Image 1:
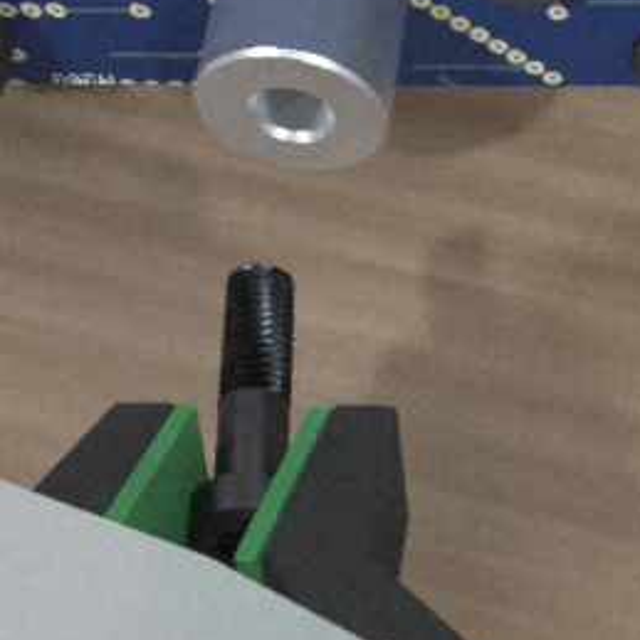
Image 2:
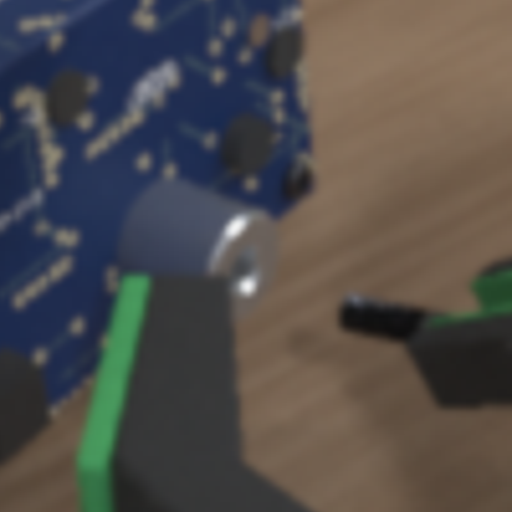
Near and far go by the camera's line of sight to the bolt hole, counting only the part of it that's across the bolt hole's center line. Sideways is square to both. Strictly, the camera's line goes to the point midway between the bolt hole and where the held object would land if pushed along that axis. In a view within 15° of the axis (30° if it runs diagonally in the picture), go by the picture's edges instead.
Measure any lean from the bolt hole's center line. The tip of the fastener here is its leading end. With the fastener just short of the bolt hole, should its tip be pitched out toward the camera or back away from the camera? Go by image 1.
Out toward the camera
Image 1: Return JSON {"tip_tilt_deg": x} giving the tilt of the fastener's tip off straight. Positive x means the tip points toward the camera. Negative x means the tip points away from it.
{"tip_tilt_deg": -8}
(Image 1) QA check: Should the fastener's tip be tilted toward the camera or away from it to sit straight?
The tip should be tilted 8° toward the camera.
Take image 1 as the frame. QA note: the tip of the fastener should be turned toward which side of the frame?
Right
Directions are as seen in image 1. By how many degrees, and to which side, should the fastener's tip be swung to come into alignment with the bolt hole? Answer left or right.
6 degrees, right
